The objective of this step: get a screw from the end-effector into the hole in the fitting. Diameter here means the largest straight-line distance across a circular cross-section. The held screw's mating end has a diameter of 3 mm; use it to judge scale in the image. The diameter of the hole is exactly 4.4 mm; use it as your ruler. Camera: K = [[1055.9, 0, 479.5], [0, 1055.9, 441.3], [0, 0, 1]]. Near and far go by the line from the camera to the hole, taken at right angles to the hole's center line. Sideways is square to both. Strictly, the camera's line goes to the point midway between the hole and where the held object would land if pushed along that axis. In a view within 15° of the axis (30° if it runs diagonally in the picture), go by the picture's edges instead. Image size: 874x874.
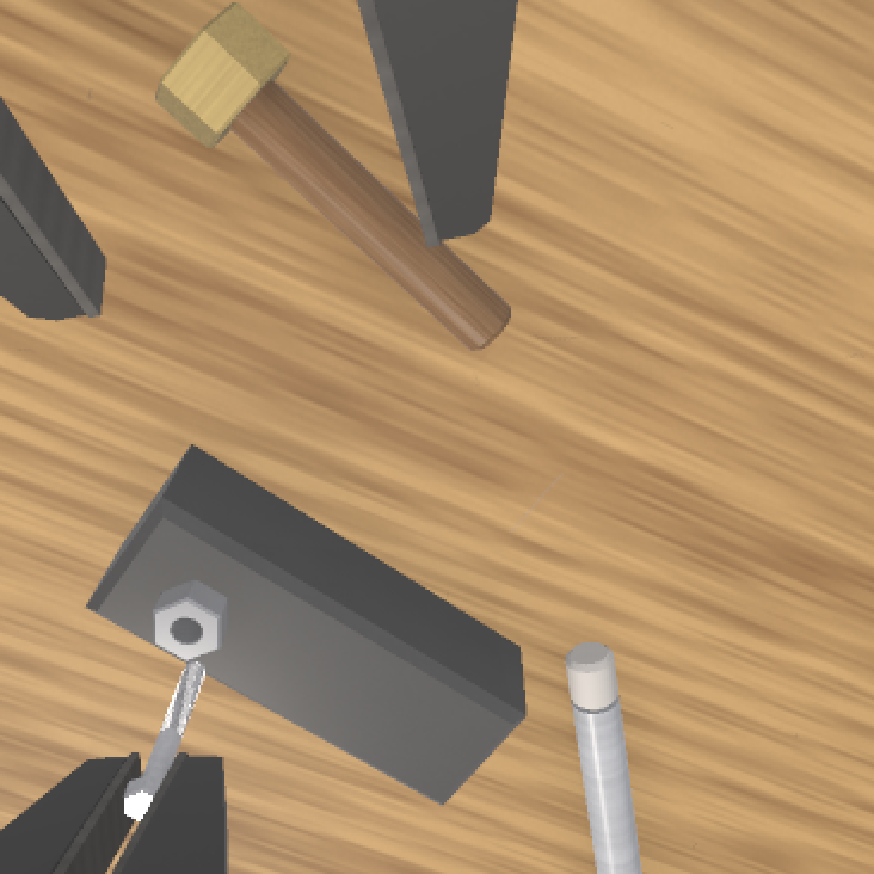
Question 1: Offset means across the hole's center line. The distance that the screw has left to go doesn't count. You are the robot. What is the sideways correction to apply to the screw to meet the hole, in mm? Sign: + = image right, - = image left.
-3.1 mm

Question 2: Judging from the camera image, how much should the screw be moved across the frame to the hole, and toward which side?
3.1 mm toward the left

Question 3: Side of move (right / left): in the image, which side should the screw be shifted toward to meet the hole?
Left
